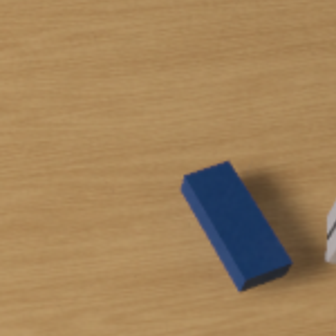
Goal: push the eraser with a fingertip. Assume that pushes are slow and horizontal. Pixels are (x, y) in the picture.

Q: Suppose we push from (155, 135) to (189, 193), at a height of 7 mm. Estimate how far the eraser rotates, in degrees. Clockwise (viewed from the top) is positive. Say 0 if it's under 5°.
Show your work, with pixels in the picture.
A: In the picture, it goes mostly down.
The center of mass is at (233, 224).
The push's line passes left of the center of mass.
Pushing down, left of the center of mass, turns it counterclockwise.
Answer: -14
